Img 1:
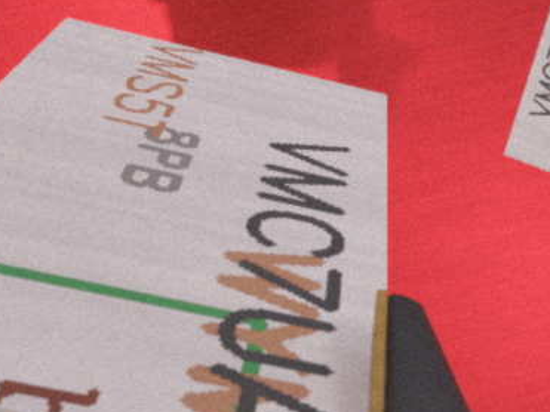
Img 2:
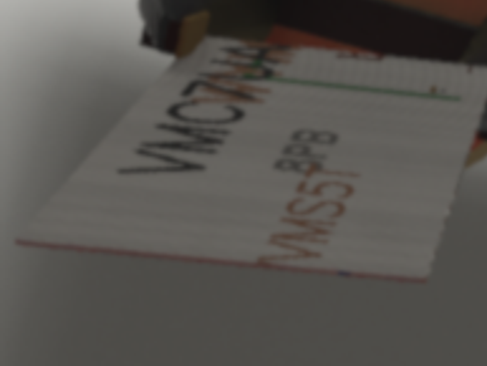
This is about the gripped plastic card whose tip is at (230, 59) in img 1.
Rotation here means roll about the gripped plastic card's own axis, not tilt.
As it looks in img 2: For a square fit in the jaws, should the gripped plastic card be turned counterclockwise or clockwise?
Clockwise
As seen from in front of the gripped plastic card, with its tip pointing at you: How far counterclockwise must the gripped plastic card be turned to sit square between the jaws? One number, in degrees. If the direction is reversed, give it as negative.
-10
